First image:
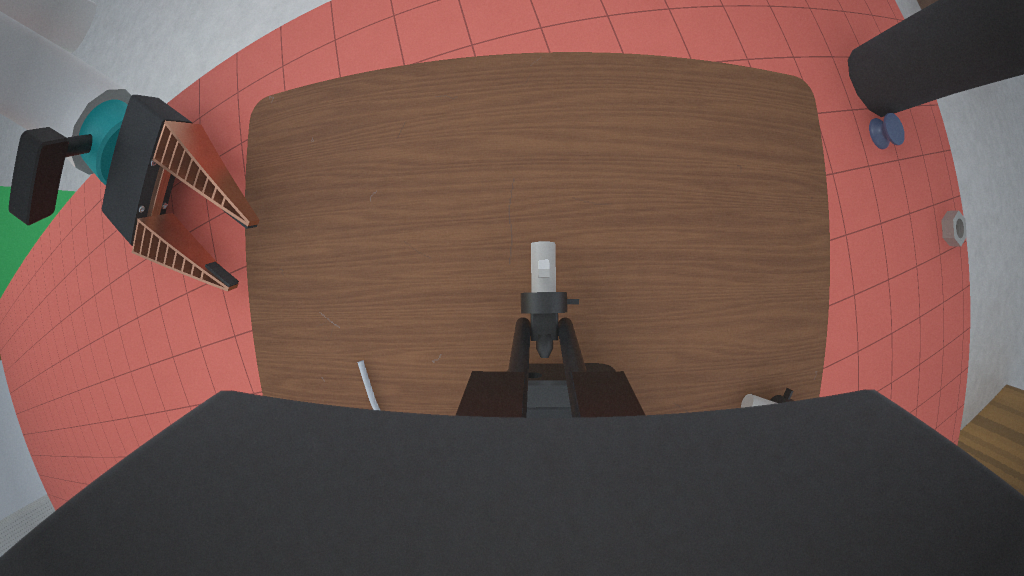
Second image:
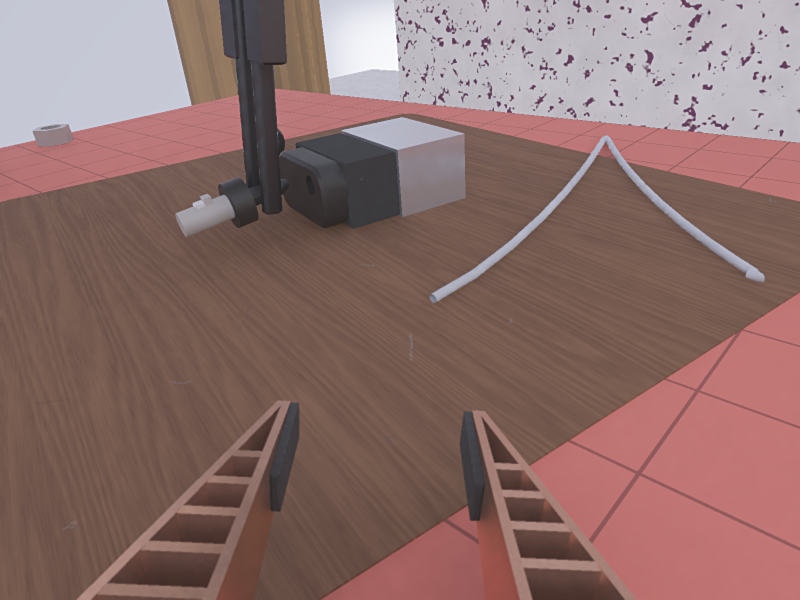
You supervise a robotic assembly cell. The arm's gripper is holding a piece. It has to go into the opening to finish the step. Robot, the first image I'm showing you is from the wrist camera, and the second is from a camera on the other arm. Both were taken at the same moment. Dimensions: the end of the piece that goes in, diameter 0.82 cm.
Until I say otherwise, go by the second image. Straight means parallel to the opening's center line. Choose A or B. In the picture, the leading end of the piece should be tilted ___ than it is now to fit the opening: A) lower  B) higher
A

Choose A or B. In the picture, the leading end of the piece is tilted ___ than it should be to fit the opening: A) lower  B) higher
B

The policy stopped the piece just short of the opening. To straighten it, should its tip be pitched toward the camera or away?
Its tip should be pitched away from the camera.

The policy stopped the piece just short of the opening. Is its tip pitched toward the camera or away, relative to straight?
Its tip is pitched toward the camera.

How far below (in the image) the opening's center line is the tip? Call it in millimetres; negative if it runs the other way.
-3.5

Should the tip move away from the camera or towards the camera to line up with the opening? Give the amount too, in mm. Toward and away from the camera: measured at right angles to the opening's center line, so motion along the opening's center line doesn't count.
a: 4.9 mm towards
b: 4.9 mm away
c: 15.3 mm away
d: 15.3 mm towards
a

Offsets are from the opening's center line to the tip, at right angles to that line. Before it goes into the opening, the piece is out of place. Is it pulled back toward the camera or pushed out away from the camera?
Pushed out
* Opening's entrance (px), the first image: (532, 375)
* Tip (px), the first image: (544, 357)
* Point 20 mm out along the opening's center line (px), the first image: (532, 334)
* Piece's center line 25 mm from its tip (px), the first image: (544, 304)
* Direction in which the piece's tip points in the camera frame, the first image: [0.01, 1.00, -0.04]
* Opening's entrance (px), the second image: (310, 185)
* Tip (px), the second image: (287, 183)
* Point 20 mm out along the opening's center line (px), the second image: (271, 194)
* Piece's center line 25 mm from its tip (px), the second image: (240, 202)
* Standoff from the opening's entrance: 9.3 mm
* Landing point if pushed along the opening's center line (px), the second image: (304, 178)
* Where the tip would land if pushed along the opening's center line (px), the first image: (544, 376)

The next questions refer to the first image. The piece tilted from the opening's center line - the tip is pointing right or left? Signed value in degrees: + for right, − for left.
1
